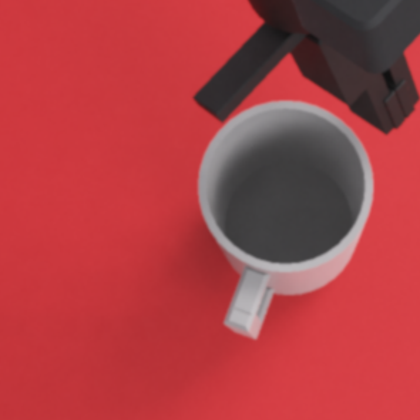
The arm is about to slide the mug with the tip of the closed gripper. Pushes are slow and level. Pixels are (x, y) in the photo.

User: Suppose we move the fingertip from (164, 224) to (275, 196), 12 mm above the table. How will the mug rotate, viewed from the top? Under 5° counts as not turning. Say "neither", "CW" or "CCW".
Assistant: CW
